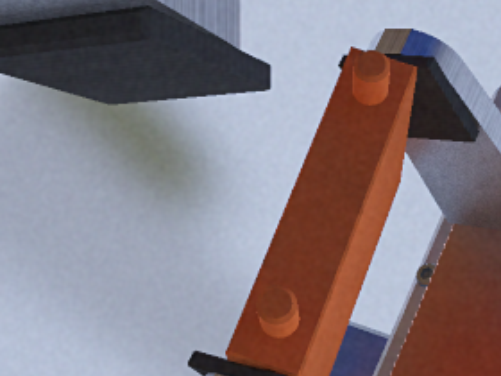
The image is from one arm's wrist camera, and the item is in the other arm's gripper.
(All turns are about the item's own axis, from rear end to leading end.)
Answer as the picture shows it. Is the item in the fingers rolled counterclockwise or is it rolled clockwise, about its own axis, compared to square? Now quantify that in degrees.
counterclockwise, 4°
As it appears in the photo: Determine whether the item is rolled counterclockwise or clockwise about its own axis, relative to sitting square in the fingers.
counterclockwise
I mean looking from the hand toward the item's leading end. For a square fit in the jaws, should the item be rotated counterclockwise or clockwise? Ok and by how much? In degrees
counterclockwise, 4°
